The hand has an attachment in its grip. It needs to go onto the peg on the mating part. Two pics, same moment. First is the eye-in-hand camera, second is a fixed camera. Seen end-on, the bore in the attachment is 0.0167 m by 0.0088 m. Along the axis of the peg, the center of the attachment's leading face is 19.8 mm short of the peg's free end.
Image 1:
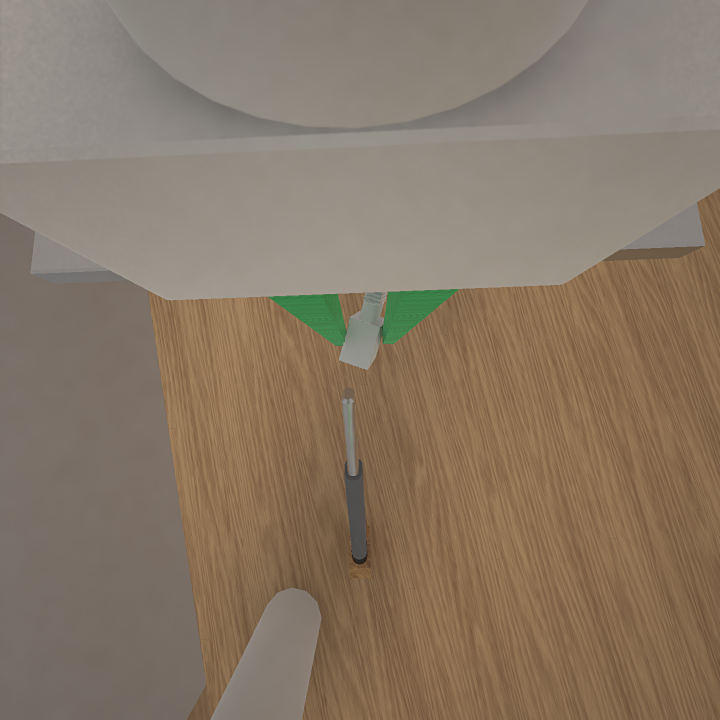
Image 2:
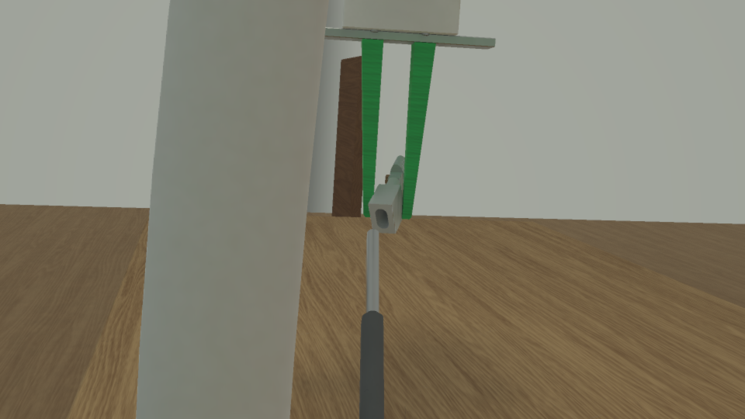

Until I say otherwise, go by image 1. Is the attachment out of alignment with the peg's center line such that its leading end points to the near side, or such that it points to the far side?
near side
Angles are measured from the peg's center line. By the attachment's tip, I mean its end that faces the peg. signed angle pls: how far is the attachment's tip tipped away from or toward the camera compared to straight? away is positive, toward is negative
-10°
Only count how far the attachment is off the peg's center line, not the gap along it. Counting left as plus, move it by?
7.3 mm
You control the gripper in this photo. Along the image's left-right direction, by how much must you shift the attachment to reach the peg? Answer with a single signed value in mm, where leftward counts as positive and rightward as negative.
+7.3 mm
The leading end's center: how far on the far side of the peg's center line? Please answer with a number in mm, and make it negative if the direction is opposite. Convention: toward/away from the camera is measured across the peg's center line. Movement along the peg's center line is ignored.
+6.2
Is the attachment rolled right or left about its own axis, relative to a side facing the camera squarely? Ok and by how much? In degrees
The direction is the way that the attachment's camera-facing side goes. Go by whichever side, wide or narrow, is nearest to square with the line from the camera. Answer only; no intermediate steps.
8° left
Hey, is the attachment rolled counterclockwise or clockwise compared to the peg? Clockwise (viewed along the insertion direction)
clockwise
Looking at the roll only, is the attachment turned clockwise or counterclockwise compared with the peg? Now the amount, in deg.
15° clockwise
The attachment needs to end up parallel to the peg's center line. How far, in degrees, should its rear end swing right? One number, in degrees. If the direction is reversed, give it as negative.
-18
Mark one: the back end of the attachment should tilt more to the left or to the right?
left
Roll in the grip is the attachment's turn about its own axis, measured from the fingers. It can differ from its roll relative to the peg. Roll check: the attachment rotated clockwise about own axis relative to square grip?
yes
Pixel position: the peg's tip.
[347, 393]
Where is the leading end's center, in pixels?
[358, 358]
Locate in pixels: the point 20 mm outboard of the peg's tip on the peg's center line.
[345, 365]
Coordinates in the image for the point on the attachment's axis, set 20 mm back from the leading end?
[367, 326]
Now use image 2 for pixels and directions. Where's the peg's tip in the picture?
[372, 234]
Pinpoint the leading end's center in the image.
[382, 218]
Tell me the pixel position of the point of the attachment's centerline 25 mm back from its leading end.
[391, 199]
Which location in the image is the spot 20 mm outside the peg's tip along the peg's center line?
[372, 211]
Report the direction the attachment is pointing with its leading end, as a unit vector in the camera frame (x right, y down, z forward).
[-0.29, 0.56, -0.77]
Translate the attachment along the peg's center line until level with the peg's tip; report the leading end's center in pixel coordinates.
[382, 241]
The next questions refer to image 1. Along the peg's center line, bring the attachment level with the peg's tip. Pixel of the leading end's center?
[359, 386]
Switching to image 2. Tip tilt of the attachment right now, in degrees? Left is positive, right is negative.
+17°
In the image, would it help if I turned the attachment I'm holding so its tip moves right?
Yes
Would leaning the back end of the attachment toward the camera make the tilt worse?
No
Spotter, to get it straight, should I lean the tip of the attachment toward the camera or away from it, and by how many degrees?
Away from the camera, 13°
